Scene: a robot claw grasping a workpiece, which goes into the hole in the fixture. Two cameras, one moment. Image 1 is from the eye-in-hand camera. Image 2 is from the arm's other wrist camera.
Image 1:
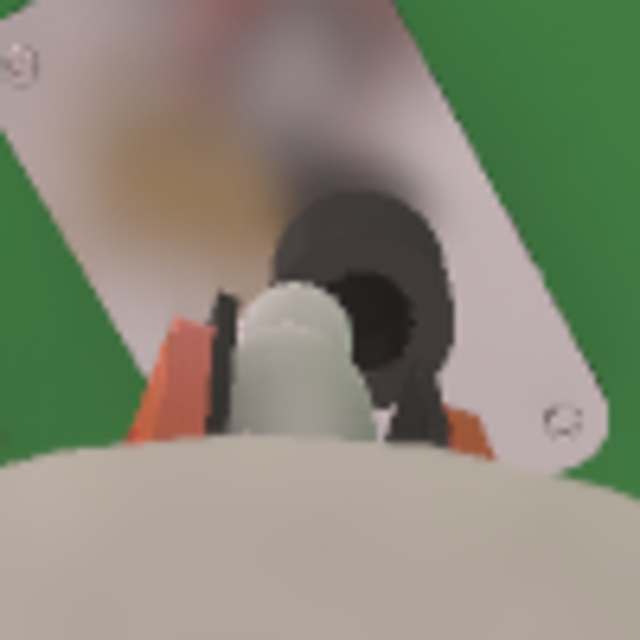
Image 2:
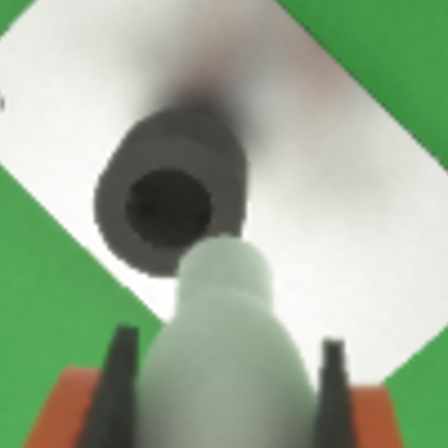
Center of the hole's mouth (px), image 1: (362, 323)
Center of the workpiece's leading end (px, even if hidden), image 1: (295, 335)
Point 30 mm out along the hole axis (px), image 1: (370, 445)
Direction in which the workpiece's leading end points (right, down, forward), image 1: [0.05, -0.12, 0.99]
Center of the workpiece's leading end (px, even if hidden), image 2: (224, 277)
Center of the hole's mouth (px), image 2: (168, 209)
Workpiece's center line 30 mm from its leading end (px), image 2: (224, 423)
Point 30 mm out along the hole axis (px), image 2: (137, 303)
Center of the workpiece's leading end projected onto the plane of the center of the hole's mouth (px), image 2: (231, 230)
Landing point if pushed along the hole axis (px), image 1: (296, 279)
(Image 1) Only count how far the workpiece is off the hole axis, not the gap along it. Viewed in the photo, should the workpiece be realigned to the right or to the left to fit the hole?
Right
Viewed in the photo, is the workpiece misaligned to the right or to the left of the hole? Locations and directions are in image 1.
Left
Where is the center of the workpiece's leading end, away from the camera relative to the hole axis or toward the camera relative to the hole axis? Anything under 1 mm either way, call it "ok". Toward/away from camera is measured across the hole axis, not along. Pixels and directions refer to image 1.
Toward
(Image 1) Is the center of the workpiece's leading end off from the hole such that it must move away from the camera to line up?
Yes
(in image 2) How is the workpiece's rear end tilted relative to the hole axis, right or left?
Right
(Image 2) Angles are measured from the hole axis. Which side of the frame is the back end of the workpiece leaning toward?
Right
